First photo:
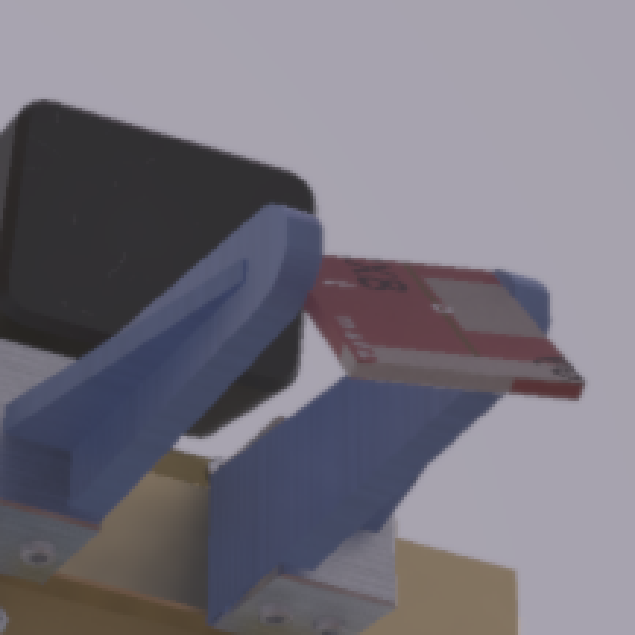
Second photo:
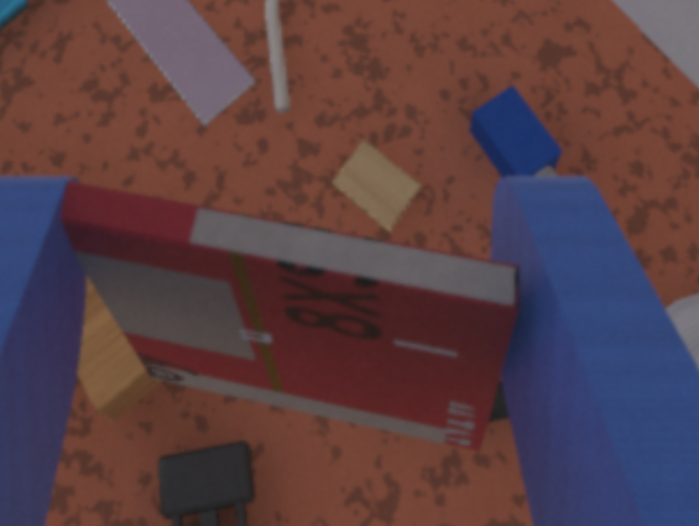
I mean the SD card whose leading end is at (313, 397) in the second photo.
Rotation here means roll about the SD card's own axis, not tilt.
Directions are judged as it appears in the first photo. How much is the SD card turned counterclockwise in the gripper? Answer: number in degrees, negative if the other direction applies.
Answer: 11.4

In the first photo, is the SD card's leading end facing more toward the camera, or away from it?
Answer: toward
